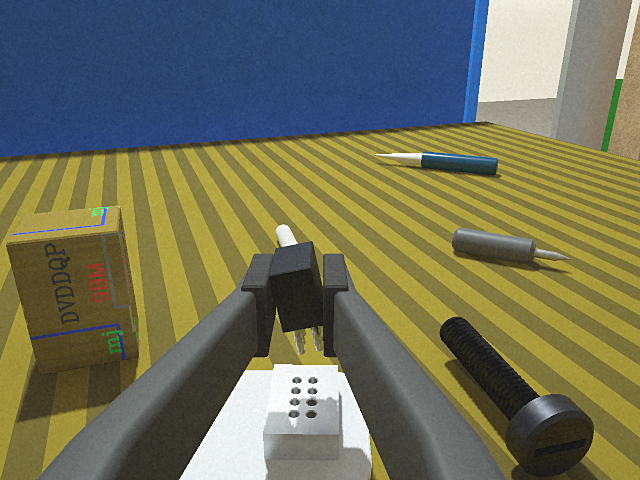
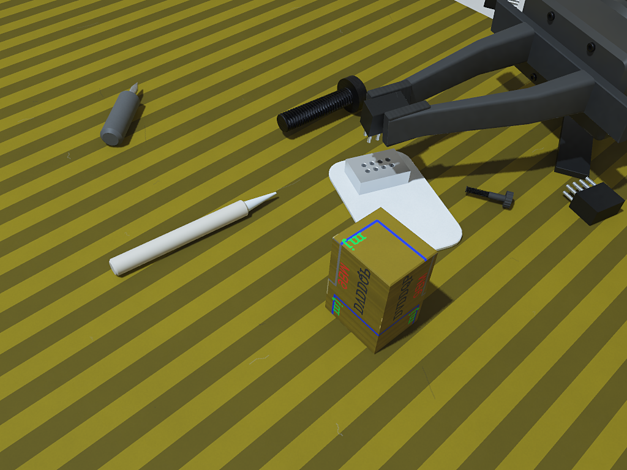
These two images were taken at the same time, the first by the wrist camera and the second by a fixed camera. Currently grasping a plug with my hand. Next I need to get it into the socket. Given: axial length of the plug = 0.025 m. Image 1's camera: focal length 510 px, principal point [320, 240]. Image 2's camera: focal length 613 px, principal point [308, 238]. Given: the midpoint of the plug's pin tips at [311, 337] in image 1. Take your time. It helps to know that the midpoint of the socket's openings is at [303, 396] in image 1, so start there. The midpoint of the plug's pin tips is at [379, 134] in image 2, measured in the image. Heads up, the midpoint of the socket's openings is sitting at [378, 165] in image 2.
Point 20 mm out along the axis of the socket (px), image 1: [302, 340]
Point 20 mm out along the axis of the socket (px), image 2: [382, 137]
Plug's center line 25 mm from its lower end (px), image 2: [387, 103]
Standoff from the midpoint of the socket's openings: 21 mm
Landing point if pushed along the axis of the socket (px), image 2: [374, 162]
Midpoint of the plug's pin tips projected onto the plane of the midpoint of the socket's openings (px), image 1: [311, 394]

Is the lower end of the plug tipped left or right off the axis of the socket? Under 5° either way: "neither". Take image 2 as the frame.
neither

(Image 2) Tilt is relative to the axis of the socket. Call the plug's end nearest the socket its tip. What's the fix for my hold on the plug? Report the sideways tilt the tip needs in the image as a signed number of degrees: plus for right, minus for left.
3°

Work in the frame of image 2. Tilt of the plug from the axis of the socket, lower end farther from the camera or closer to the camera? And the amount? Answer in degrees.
Farther, 12°

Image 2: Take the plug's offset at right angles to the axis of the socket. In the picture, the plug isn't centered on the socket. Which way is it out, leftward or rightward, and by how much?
Leftward, 2 mm

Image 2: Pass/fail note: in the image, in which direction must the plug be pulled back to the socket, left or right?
Right

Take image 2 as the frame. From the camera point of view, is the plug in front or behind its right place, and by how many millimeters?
Behind, 2 mm
